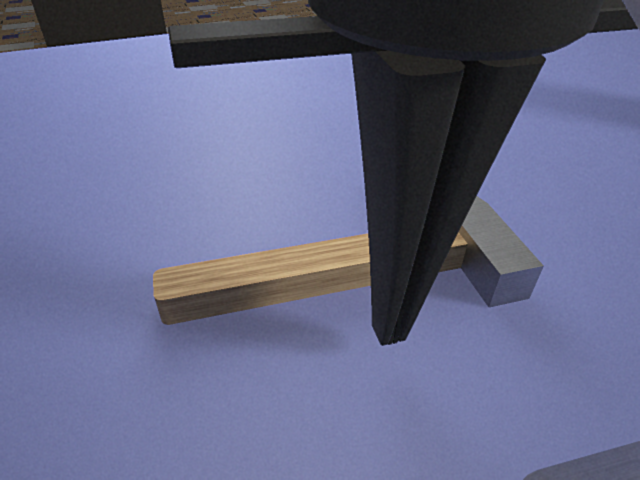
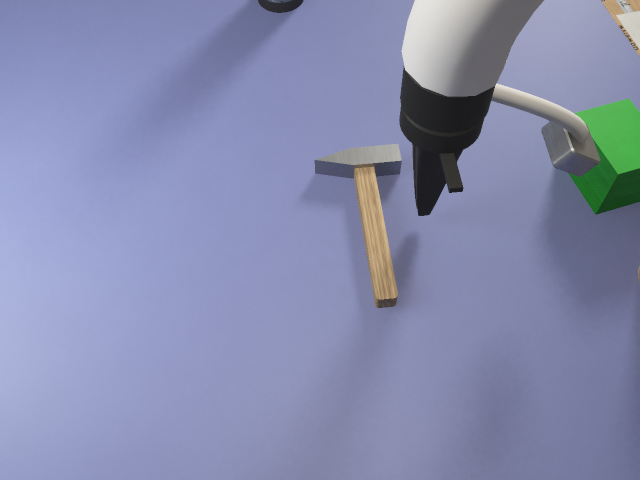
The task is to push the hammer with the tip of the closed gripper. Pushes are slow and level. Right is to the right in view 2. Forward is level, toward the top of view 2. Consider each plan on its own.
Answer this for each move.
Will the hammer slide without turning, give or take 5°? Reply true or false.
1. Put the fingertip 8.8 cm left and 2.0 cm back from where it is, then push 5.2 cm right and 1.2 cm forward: false
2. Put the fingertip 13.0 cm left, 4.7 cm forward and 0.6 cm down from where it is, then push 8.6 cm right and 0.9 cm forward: true
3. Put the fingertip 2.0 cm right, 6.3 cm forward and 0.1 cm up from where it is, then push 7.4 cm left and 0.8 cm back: true
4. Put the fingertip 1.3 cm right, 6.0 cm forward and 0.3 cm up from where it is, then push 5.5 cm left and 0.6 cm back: true
